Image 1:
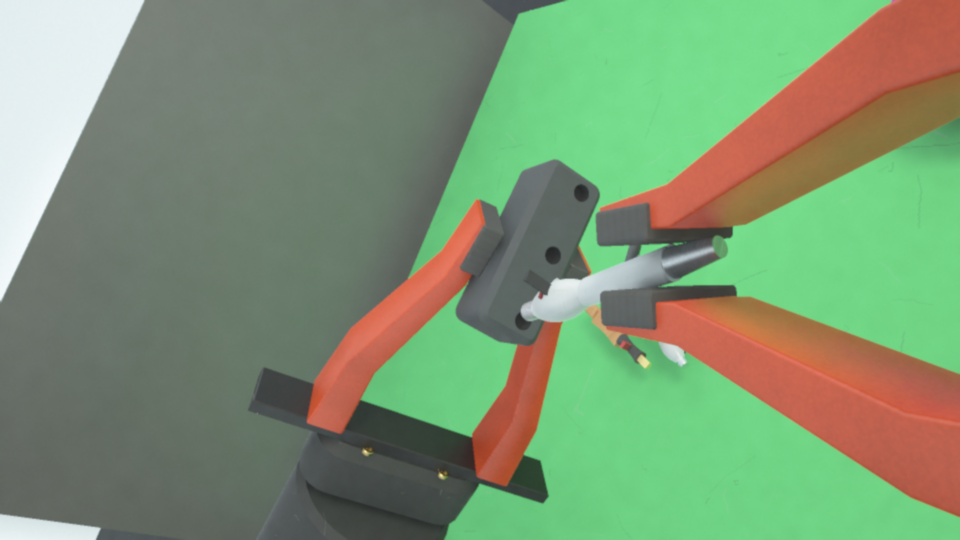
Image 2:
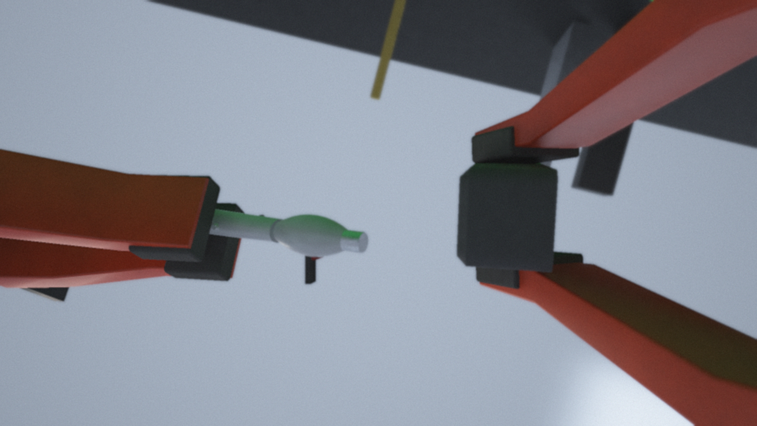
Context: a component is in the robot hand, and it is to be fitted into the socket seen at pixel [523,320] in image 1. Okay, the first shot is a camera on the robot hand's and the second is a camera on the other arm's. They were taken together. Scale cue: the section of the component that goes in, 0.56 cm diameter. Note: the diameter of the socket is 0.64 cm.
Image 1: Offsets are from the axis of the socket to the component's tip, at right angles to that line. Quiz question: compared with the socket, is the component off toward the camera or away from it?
Toward it
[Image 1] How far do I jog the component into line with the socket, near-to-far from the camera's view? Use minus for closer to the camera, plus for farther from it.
+11 mm
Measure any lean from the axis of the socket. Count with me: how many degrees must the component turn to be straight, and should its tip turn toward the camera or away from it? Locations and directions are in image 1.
7 degrees, away from the camera.
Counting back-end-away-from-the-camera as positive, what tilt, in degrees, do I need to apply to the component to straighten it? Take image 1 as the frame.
-7 degrees
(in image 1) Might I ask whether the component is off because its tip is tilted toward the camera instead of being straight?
Yes
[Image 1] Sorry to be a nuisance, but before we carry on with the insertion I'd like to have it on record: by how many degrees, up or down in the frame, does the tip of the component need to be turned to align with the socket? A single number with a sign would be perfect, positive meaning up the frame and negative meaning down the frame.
+13°
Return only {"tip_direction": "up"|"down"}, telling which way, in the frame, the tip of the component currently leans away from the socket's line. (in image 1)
{"tip_direction": "down"}
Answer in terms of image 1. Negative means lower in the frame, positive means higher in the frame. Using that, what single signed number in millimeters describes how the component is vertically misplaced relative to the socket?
+3 mm
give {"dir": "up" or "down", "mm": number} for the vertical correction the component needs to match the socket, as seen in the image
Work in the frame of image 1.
{"dir": "down", "mm": 3}
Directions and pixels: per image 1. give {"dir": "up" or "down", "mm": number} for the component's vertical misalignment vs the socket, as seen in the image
{"dir": "up", "mm": 3}
